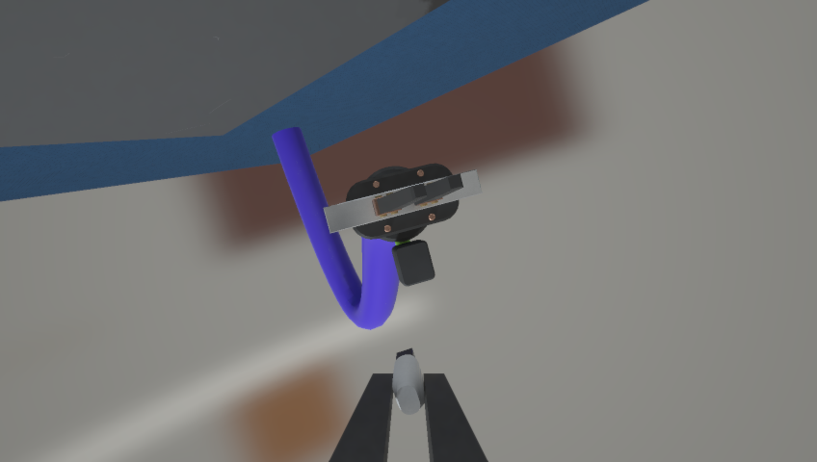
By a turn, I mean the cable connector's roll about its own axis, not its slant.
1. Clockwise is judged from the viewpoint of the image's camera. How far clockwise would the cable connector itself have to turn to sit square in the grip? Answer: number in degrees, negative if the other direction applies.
18.0
